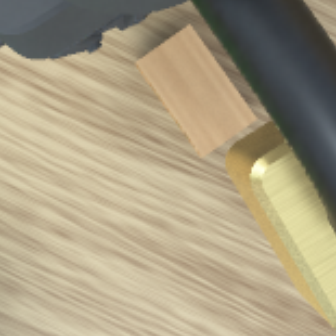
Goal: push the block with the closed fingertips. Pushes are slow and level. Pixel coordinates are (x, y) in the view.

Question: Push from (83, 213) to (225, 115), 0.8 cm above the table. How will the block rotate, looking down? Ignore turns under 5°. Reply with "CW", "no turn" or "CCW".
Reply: CCW
